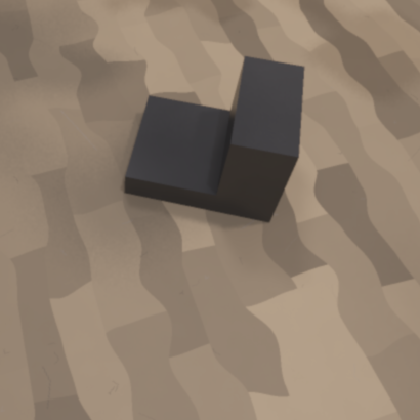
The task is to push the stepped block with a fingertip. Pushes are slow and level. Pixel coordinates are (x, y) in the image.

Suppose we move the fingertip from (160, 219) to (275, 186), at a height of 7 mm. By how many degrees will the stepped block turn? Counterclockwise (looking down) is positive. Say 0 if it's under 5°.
20
